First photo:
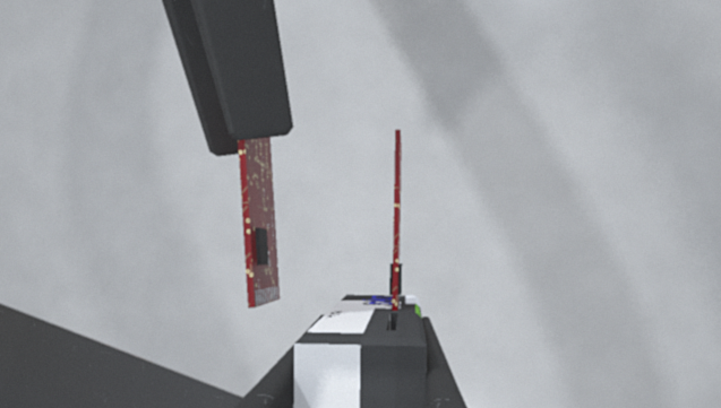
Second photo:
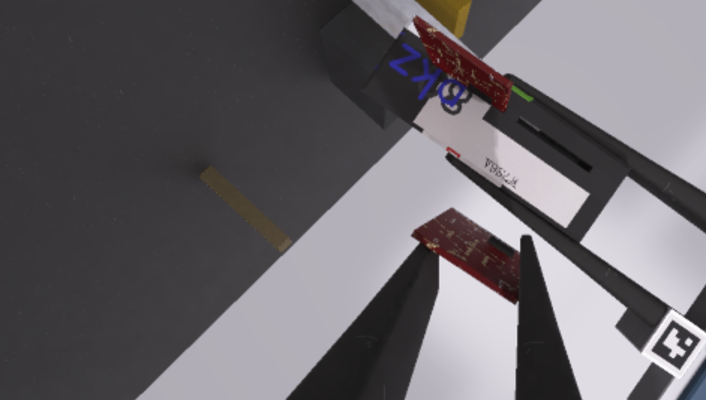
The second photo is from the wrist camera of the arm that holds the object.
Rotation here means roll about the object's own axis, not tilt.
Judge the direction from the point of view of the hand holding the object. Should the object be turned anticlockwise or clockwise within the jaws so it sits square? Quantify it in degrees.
anticlockwise, 32°
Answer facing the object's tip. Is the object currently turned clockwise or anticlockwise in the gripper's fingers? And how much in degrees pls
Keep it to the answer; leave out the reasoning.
anticlockwise, 32°
